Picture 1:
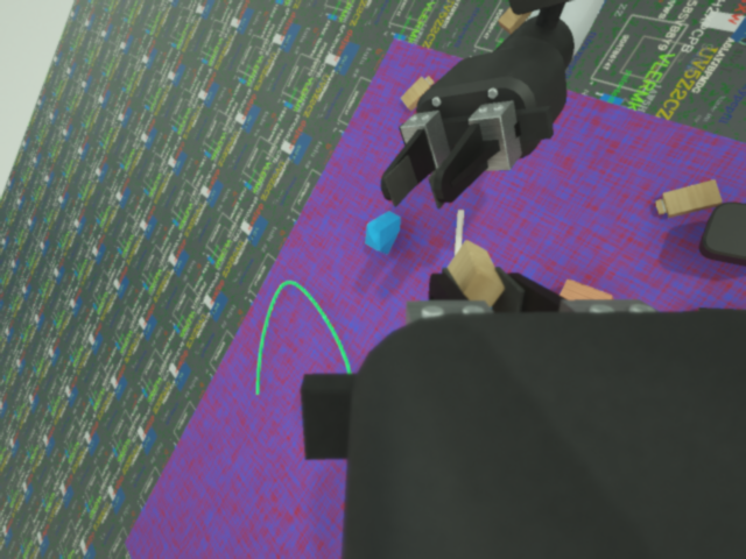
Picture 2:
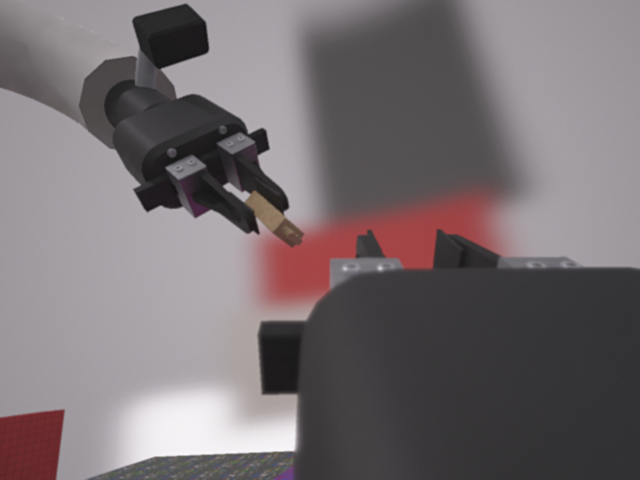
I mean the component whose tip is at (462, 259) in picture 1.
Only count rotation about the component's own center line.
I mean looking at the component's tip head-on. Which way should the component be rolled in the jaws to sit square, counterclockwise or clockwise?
Clockwise
